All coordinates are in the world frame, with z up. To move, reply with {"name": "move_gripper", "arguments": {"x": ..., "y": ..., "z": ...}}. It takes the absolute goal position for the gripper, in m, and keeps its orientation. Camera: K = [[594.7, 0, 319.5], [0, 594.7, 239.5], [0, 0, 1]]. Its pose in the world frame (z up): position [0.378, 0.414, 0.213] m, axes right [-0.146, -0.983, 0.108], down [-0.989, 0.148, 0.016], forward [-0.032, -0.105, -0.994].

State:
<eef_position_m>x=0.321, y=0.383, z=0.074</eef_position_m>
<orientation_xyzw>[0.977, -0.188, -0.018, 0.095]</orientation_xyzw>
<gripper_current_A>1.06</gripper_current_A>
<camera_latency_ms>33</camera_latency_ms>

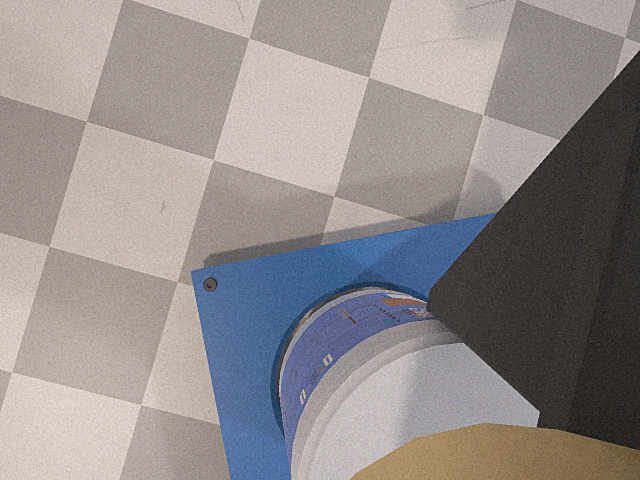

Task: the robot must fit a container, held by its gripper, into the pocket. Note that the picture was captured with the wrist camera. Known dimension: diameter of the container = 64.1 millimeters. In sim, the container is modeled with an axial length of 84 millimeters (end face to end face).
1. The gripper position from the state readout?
x=0.321, y=0.383, z=0.074
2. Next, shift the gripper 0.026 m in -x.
{"name": "move_gripper", "arguments": {"x": 0.295, "y": 0.383, "z": 0.074}}
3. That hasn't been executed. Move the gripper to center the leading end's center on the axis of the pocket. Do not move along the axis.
{"name": "move_gripper", "arguments": {"x": 0.321, "y": 0.383, "z": 0.074}}
